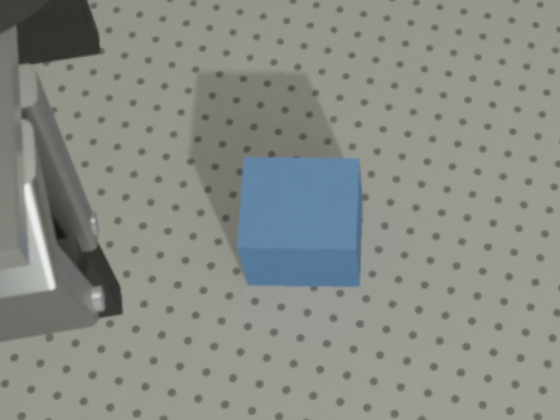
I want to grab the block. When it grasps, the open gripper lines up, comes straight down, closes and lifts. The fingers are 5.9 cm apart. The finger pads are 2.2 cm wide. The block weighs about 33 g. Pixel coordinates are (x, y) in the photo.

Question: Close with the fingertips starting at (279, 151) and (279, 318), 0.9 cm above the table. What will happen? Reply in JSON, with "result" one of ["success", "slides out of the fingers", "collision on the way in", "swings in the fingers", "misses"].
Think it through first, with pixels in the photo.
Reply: Way in: clear.
The fingers overlap it by 2.2 cm from their tips.
Width at the pads: 3.1 cm
Once gripped, the pads press on it head-on.
Weight: about 33 g
Center of mass: (302, 222), 1.1 cm horizontally from the middle of where it's gripped
The pads can hold that.
Answer: {"result": "success"}
